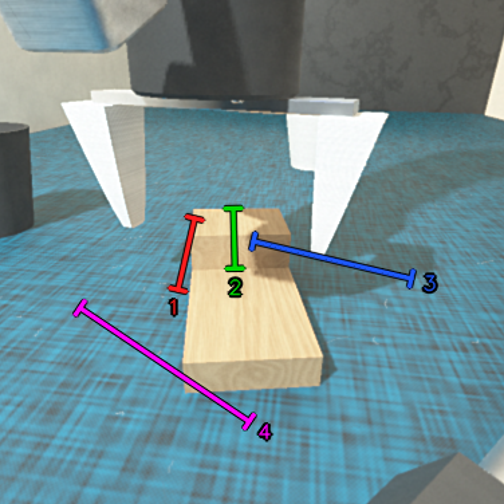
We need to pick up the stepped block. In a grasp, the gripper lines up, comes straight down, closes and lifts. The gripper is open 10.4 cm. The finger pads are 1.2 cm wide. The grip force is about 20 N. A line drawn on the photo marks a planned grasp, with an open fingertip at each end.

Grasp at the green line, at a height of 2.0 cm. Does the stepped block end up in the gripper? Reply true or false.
true
